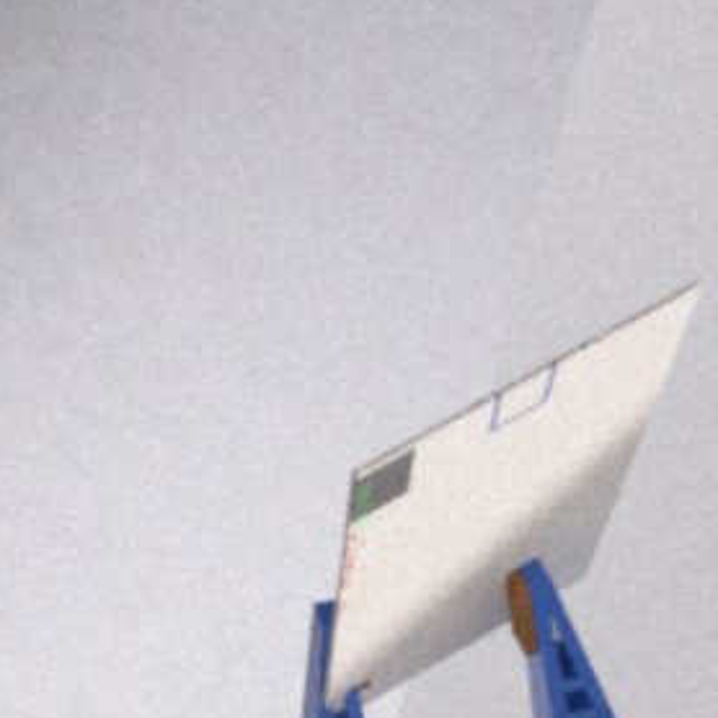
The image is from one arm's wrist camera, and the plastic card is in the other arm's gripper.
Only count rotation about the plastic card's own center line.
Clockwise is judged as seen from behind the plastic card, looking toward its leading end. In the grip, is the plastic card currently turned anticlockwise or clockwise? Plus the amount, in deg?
Clockwise, 19.6°
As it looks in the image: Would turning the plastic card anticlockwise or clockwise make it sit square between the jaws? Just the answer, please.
Clockwise
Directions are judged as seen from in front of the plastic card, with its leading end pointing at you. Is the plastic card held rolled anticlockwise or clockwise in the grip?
Anticlockwise
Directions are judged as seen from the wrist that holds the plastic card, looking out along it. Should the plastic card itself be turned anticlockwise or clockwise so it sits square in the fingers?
Anticlockwise
